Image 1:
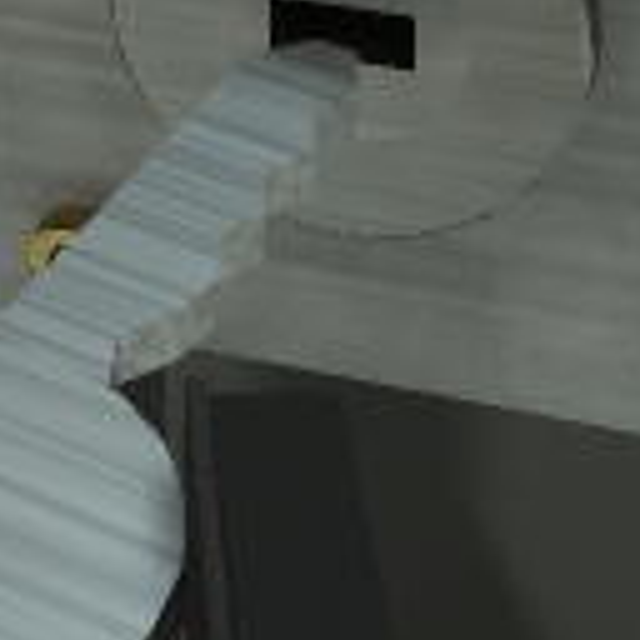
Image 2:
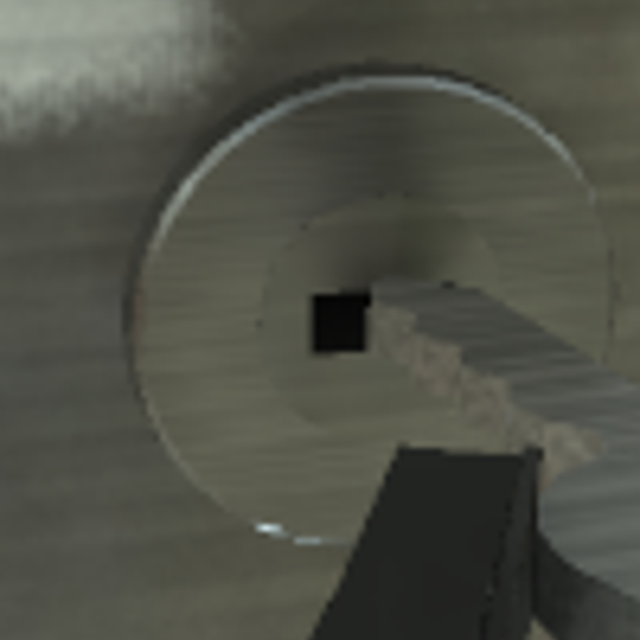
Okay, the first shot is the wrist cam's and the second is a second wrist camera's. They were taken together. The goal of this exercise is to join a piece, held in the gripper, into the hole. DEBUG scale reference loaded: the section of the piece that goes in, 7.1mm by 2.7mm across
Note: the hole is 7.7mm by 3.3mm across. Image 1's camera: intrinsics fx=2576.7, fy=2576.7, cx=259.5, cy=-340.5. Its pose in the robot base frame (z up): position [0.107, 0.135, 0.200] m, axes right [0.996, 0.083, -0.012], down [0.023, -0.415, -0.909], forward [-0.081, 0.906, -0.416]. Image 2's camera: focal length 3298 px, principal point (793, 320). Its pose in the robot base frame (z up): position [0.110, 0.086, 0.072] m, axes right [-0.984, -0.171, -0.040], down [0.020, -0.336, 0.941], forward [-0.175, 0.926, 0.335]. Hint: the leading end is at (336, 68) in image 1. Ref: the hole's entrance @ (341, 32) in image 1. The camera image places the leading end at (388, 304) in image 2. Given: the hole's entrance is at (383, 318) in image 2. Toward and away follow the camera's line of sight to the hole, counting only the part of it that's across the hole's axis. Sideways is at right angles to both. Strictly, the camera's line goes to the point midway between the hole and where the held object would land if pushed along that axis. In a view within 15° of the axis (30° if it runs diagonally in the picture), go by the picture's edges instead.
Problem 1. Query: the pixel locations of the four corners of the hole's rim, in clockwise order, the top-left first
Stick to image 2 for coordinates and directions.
(309, 295), (455, 282), (455, 341), (310, 355)
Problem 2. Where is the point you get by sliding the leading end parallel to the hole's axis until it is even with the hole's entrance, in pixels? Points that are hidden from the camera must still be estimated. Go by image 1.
(343, 53)
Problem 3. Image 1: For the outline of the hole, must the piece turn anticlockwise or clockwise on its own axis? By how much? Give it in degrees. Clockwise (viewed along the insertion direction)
anticlockwise, 3°
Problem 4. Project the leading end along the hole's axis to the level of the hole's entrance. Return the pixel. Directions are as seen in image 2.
(381, 296)
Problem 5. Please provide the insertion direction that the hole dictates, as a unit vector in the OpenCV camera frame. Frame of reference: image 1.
[0.29, -0.40, 0.87]
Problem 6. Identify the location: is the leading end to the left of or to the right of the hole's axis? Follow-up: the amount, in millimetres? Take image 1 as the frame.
right, 0.6 mm
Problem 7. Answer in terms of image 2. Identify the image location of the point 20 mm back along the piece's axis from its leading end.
(585, 431)
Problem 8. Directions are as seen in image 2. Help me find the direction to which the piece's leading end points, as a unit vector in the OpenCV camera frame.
[-0.55, -0.29, 0.78]
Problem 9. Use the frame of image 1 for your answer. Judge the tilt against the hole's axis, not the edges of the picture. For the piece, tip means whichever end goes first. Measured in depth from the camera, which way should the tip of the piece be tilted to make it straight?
Away from the camera
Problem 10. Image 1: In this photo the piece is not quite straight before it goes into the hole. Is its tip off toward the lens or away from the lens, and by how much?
Toward the lens, 5°
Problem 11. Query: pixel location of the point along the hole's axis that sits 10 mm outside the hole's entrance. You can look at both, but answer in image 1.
(285, 143)
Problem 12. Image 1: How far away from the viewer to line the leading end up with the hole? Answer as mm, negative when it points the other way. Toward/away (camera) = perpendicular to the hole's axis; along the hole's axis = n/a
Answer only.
-1.1
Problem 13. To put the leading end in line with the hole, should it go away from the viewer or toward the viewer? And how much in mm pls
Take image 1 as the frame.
toward, 1.1 mm
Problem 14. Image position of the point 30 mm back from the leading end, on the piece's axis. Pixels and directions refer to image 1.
(11, 436)
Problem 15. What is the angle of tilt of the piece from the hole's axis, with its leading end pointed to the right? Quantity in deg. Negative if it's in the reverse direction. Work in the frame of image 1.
10
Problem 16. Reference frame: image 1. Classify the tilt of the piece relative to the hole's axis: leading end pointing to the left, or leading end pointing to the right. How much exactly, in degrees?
right, 10°
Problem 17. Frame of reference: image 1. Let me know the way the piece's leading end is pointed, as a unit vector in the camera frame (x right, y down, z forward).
[0.47, -0.38, 0.80]
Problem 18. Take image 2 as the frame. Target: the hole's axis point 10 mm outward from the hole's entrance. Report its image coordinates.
(438, 385)
